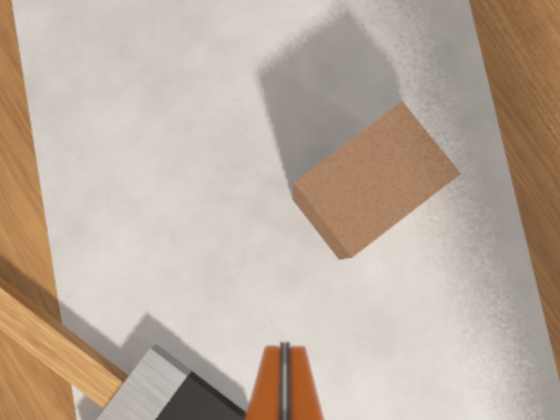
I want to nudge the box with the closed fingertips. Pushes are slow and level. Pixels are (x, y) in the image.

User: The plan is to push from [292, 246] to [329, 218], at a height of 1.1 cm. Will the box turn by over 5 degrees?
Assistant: No
